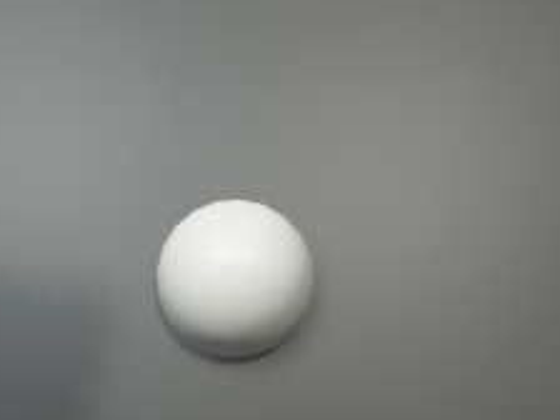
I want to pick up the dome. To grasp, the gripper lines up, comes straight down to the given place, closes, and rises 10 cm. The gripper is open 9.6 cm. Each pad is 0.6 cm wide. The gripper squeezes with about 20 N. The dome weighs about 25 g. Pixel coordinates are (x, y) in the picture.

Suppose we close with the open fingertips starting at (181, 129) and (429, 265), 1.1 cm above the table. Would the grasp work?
No.
